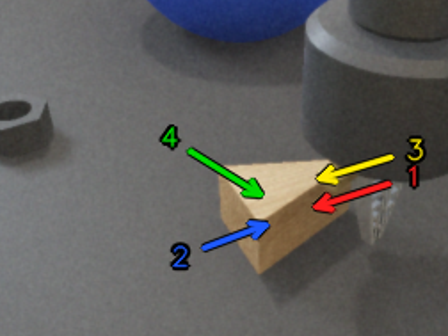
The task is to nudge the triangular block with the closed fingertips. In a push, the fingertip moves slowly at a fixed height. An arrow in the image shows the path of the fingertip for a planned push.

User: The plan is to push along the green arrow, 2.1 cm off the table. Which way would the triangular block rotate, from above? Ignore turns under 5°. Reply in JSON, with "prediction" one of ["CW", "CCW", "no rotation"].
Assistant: {"prediction": "CCW"}
